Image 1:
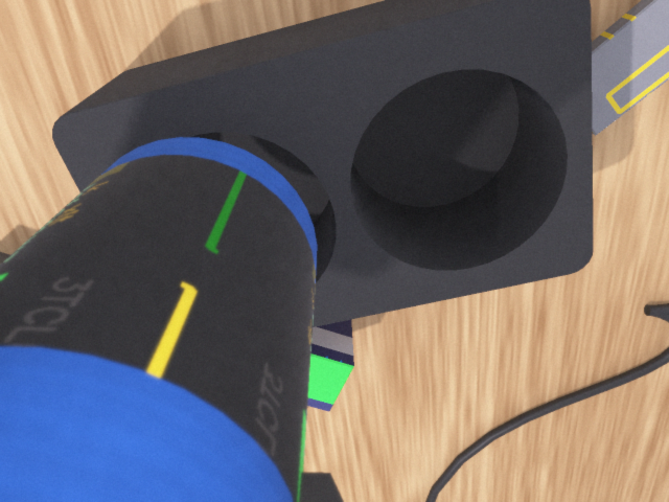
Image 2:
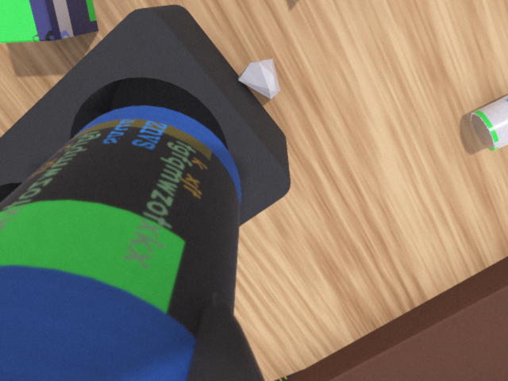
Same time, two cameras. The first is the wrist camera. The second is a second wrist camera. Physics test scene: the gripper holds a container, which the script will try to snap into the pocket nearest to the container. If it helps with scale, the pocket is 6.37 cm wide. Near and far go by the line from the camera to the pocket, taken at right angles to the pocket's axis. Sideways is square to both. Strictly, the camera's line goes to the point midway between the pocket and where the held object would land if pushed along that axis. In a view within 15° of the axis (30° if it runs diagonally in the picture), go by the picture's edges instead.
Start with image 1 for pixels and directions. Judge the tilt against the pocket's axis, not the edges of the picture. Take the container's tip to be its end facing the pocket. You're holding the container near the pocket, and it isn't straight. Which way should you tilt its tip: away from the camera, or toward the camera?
toward
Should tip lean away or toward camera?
toward
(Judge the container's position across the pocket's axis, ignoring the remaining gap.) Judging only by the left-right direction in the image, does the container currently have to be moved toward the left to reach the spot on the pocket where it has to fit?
No
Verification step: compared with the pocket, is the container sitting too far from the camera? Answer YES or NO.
NO
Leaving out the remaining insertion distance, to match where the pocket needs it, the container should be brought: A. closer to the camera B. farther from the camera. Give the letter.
B
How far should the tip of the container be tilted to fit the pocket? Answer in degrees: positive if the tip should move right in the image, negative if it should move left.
-1.8°
